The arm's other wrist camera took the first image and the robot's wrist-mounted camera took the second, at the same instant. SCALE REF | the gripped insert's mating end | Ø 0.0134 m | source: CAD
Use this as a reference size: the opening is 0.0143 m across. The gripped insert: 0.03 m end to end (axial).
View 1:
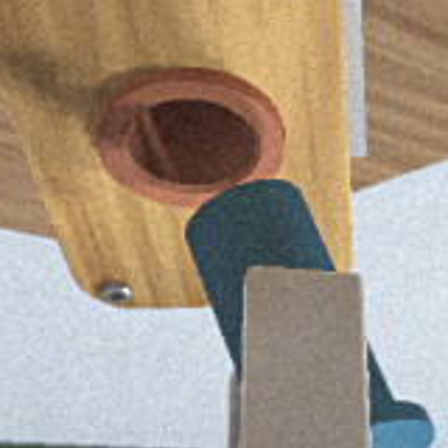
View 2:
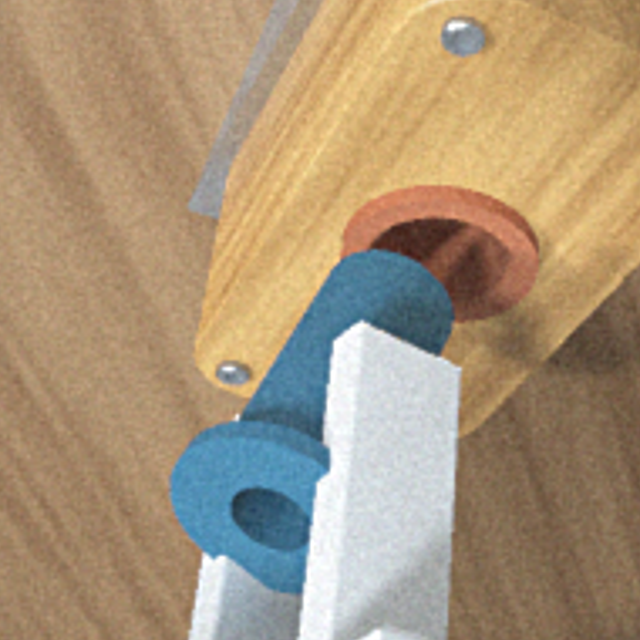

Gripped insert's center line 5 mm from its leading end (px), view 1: (260, 256)
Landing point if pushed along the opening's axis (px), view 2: (395, 237)
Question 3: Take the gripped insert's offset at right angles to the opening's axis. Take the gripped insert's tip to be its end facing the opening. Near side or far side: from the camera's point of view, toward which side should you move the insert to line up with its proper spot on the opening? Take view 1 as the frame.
Near side
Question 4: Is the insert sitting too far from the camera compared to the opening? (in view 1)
Yes
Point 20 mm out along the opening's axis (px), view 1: (181, 298)
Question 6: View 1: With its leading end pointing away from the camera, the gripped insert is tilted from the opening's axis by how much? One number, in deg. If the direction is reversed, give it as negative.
-4
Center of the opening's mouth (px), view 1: (190, 148)
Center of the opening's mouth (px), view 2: (439, 265)
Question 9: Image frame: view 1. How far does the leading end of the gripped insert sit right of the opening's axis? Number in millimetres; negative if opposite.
+6.2
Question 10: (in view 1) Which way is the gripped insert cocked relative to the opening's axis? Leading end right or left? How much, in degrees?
Left, 20 degrees
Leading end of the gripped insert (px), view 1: (244, 218)
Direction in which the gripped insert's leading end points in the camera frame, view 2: [0.25, -0.59, 0.77]
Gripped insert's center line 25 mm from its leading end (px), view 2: (293, 478)
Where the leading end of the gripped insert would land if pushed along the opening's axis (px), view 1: (245, 156)
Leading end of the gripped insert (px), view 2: (389, 306)
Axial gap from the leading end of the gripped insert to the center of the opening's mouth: 8.7 mm
